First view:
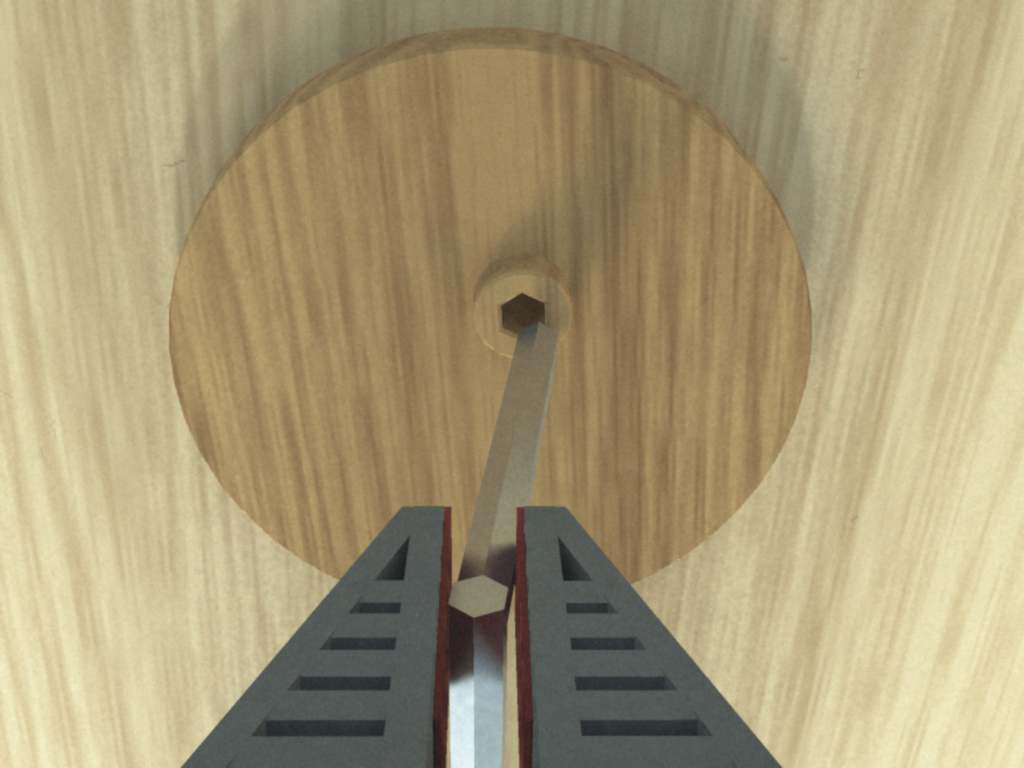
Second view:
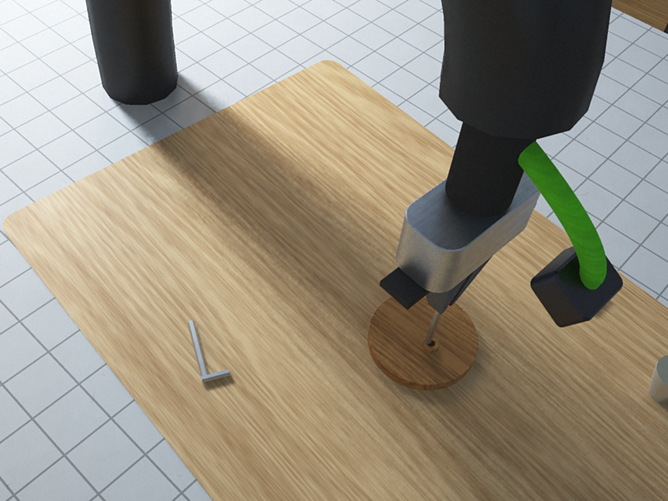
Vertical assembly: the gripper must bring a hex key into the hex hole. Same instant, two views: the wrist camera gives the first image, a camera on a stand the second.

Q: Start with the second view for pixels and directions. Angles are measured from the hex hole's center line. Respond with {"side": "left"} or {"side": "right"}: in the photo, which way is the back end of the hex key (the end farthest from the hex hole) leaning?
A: {"side": "right"}
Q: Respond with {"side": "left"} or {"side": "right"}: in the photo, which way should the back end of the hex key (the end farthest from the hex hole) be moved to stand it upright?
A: {"side": "left"}
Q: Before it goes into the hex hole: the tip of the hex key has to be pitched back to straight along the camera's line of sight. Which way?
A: Away from the lens
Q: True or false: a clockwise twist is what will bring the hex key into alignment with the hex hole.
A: False
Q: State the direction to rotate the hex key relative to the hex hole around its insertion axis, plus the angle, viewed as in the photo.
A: counterclockwise, 4.0°
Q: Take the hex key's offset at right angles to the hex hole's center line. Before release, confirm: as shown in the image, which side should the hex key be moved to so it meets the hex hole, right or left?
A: Right
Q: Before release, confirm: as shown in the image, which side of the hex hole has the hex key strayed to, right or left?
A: Left
